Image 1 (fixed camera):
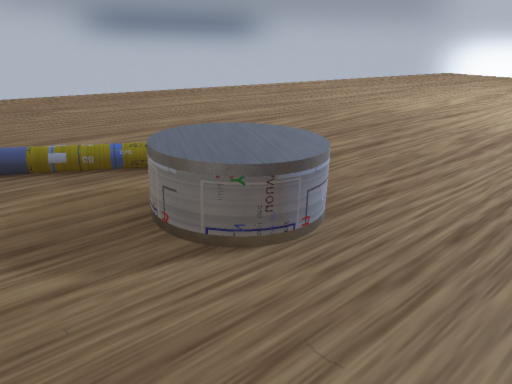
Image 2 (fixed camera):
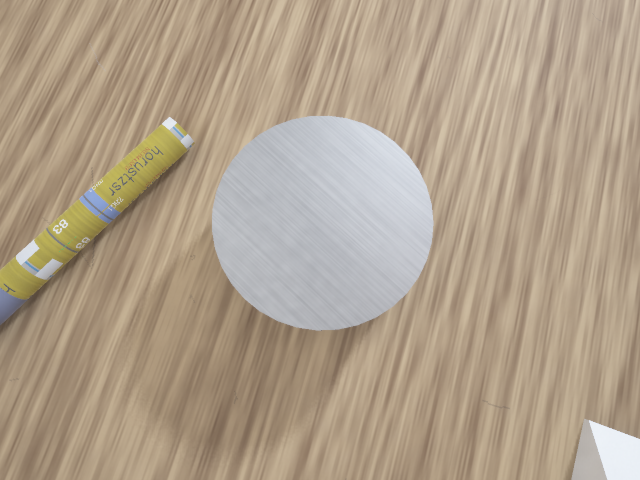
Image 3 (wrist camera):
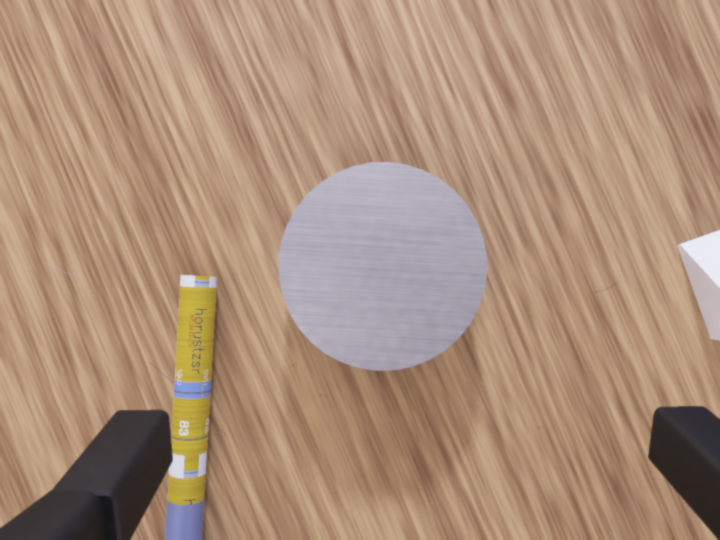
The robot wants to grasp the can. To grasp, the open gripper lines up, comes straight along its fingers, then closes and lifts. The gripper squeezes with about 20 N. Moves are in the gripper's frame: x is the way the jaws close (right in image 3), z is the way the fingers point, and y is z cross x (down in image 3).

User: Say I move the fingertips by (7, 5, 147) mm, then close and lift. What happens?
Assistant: A finger hits the can on the way in.

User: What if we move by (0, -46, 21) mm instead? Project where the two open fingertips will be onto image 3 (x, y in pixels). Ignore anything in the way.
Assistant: (184, 180) and (627, 178)
